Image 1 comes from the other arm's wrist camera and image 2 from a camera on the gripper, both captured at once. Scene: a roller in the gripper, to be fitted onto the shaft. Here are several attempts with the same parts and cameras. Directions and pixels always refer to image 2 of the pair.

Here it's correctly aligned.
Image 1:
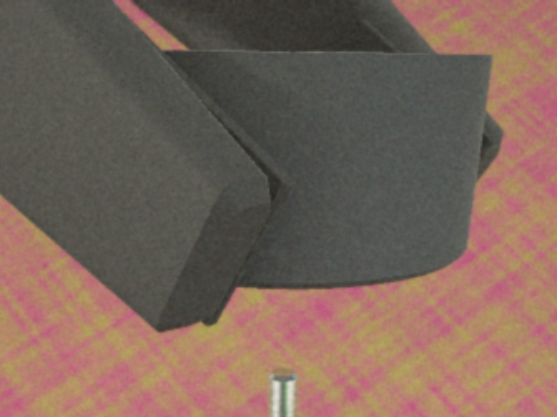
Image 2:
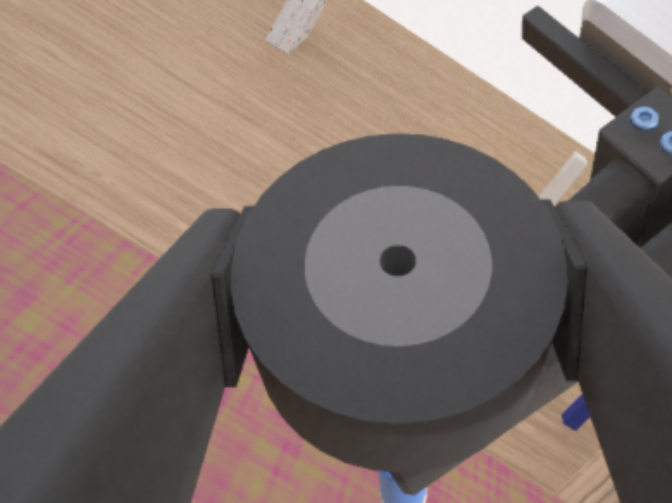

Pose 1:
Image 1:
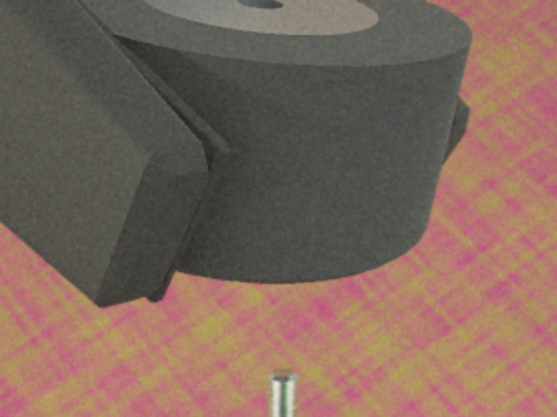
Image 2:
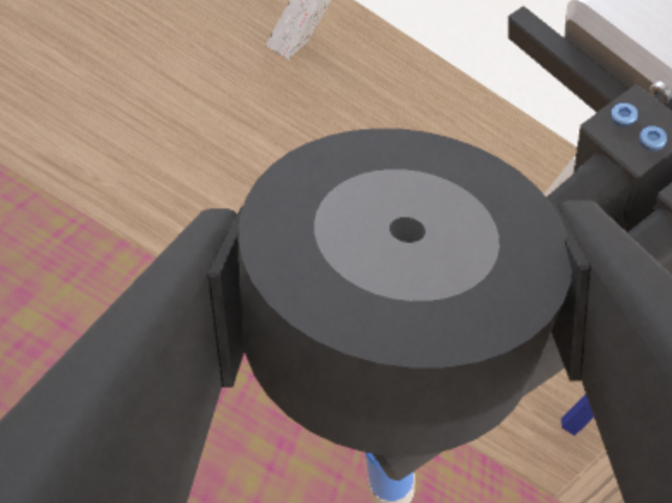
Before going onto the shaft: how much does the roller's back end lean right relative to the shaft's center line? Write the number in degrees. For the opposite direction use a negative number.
8
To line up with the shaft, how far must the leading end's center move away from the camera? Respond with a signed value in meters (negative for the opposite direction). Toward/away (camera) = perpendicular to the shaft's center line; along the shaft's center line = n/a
0.0044
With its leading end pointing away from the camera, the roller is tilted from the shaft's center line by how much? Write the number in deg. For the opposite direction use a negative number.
-11
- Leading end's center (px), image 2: (390, 325)
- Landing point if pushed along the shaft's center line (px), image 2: (392, 383)
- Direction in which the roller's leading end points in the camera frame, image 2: [-0.10, 0.72, 0.69]

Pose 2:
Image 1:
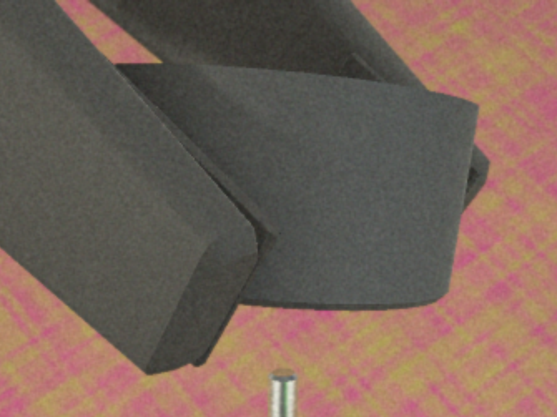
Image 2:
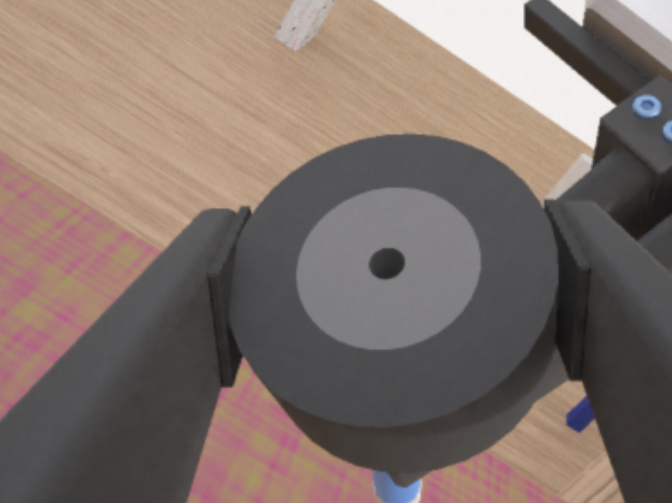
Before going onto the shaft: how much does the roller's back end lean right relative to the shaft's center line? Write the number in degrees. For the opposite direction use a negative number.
-8
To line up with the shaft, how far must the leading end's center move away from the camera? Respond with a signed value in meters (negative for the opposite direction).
0.0005
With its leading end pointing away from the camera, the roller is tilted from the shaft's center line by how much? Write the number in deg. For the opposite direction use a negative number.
1
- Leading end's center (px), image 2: (408, 329)
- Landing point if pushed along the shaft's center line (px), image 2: (408, 364)
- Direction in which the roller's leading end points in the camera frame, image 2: [0.17, 0.54, 0.82]

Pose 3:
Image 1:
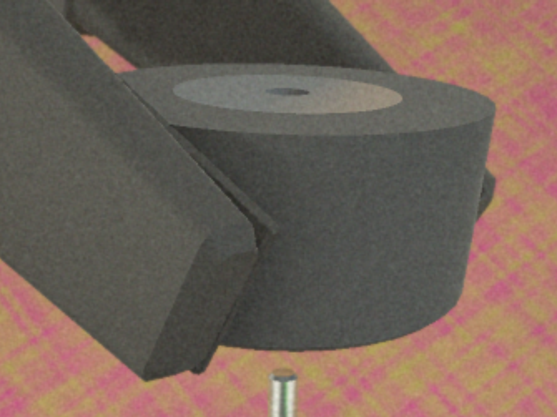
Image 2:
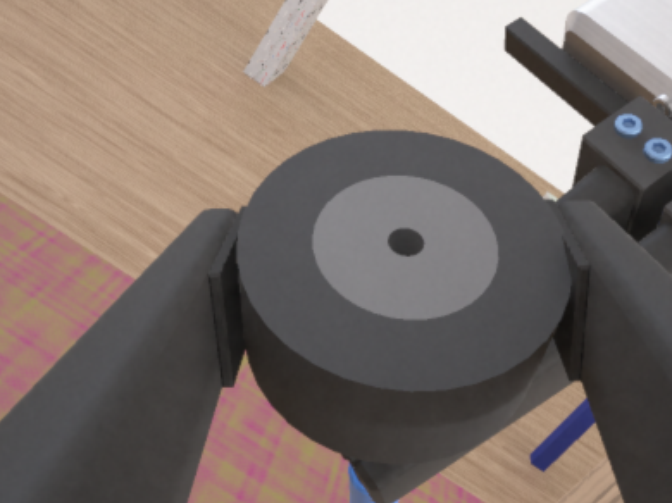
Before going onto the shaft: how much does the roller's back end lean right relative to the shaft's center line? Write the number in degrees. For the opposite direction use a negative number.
4
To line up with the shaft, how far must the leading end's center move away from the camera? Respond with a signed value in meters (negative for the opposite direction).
-0.0010
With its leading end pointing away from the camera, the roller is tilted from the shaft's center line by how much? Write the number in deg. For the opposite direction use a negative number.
-4
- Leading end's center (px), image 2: (391, 327)
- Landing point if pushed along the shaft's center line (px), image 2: (389, 367)
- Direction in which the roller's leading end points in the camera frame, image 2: [-0.08, 0.66, 0.75]

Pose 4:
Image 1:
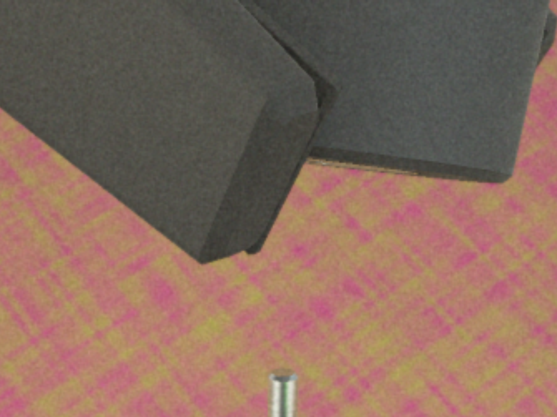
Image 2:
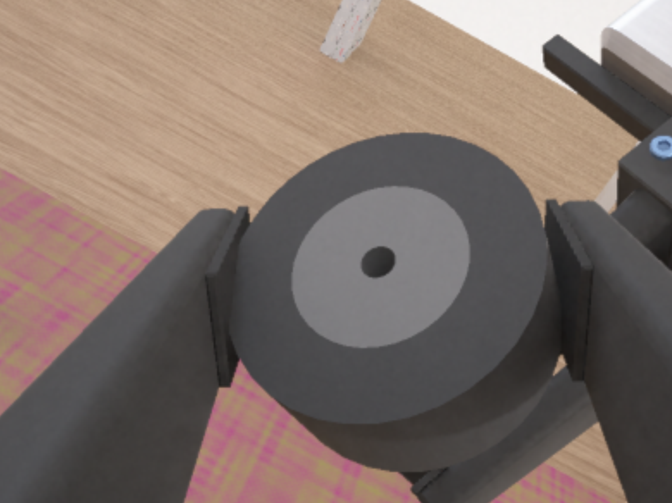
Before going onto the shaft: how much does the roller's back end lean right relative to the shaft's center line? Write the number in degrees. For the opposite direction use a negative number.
-9
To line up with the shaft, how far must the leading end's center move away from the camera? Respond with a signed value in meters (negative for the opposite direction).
-0.0040
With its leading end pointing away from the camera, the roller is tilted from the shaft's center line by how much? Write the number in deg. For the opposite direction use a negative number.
-2
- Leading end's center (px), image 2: (417, 328)
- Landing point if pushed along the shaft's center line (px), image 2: (430, 394)
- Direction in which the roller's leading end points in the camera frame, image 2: [0.29, 0.54, 0.79]
